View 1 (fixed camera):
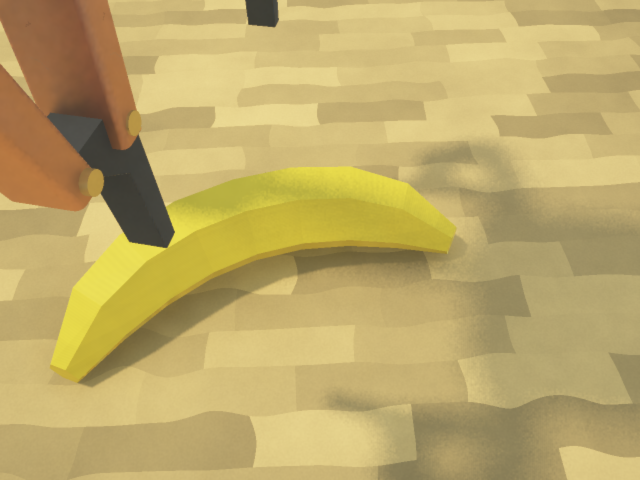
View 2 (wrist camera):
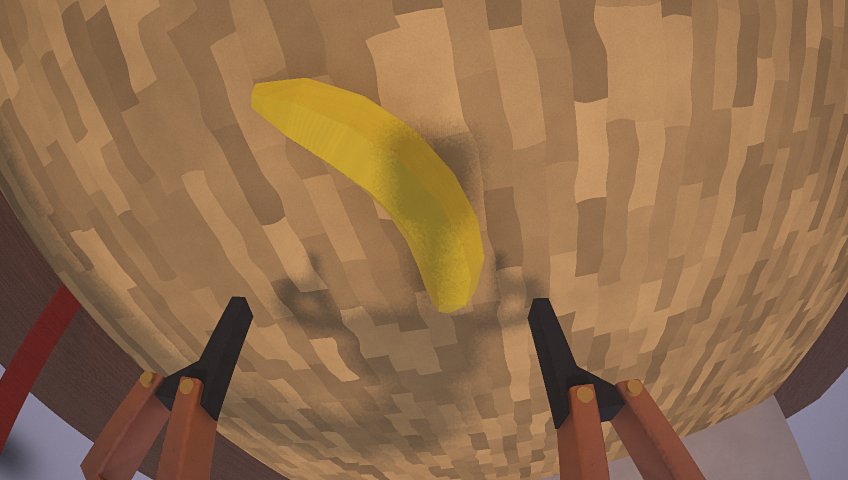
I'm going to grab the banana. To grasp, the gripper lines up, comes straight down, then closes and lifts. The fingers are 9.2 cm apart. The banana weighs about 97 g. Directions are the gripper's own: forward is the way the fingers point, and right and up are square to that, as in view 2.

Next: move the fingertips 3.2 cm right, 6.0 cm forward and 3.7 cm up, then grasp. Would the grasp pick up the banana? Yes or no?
No

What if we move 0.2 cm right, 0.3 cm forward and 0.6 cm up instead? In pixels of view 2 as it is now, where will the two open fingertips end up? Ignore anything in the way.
[252, 288] and [537, 289]

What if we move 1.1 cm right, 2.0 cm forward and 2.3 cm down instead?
[305, 309] and [533, 308]

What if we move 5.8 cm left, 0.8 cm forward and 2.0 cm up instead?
[113, 244] and [341, 245]
